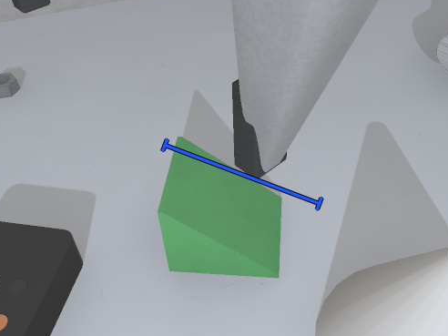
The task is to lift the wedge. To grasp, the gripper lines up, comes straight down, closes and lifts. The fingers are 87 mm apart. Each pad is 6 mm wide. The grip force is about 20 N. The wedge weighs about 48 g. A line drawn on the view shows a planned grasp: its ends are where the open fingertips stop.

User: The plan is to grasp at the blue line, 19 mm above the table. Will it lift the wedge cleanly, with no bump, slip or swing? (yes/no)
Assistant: no
